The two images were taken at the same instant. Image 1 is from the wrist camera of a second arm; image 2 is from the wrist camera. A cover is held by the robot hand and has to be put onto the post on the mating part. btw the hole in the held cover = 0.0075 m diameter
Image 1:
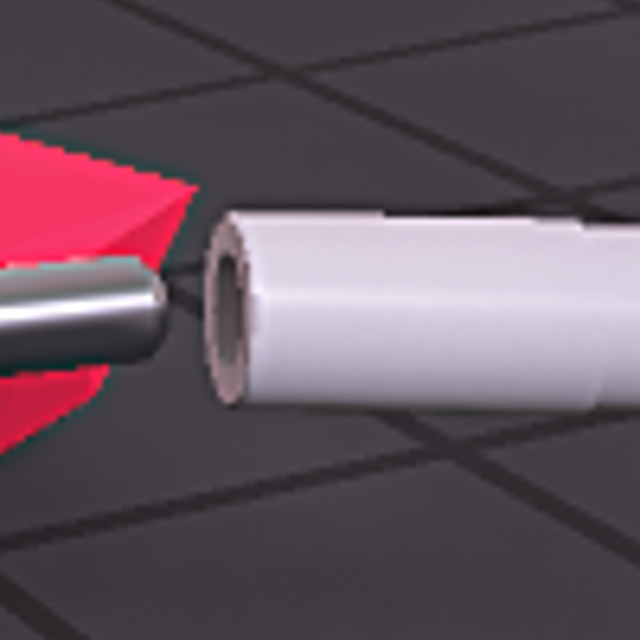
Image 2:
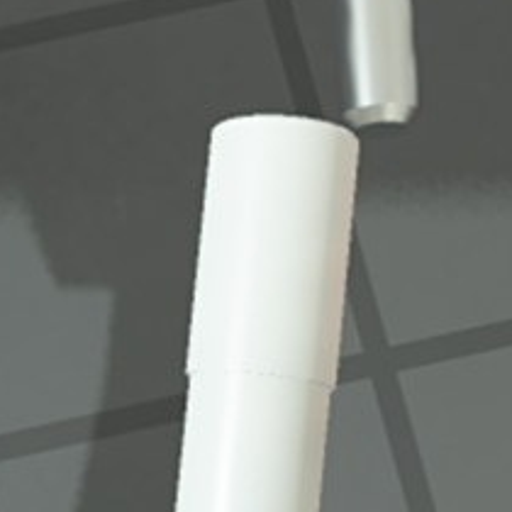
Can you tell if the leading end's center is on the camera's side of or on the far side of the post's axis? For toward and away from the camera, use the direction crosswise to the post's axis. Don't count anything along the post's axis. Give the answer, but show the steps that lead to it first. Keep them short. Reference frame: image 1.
Image 1: leading end at [227, 310], post at [156, 306]
Image 2: leading end at [285, 135], post at [381, 129]
Let g be the gap along the axis, d the offset away from image 1's camera, and s the offset downward in image 1
s ≈ 0.8 mm
In image 1 it looks 4.3 mm out along the axis: 0.95 g - 0.32 d = 4.3
In image 2 it looks -8.0 mm across the axis (right is positive): 0.8 d - 0.6 s = -8.0
Solving: g = 1.4 mm, d = -9.4 mm
Answer: camera's side
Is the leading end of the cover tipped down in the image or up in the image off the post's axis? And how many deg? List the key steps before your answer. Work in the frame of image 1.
Leading end at [227, 310]
20 mm back along its center line: [551, 318]
If it were straight, that would be at [536, 278]
The difference has a component of 40.9 px down in the image
At about 16.0 px/mm, that's 40.9 / 16.0 = 2.6 mm
Its tail end leans asin(2.6 / 20) = 7° that way, so its leading end points up in the image
Answer: 7° up
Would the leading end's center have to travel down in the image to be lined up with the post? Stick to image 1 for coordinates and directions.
no
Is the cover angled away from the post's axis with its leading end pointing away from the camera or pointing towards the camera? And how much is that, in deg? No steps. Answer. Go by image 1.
5° away
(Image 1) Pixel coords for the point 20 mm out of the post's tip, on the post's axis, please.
[453, 275]
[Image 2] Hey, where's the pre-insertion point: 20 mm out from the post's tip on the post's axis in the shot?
[395, 353]
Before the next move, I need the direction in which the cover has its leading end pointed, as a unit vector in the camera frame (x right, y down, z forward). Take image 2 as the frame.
[0.12, -0.99, 0.12]
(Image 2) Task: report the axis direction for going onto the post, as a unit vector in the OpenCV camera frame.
[-0.01, -0.98, 0.20]
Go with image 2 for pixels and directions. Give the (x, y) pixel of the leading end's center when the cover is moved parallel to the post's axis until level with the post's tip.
[284, 120]
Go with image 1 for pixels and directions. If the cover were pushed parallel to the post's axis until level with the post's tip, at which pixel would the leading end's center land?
[206, 313]
